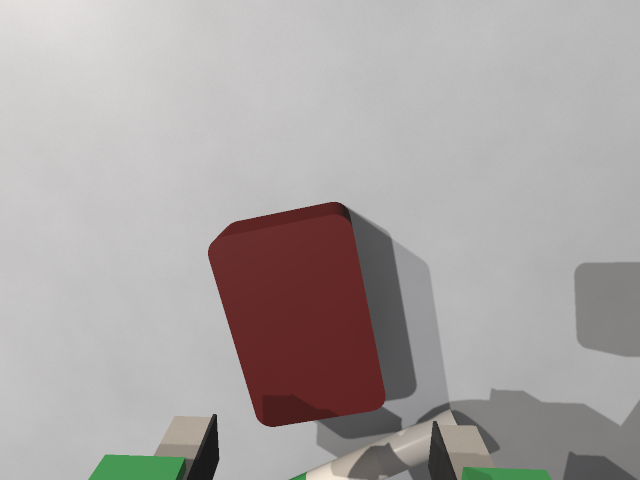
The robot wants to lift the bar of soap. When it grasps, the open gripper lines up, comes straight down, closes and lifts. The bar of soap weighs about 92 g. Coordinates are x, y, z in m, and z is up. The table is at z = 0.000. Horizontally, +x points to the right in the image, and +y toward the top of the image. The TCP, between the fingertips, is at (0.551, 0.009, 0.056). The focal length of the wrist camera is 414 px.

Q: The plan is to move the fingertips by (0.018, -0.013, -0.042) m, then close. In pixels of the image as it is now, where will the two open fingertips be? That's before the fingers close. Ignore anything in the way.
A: (286, 391) and (448, 396)

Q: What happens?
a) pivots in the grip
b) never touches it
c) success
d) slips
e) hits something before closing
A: e
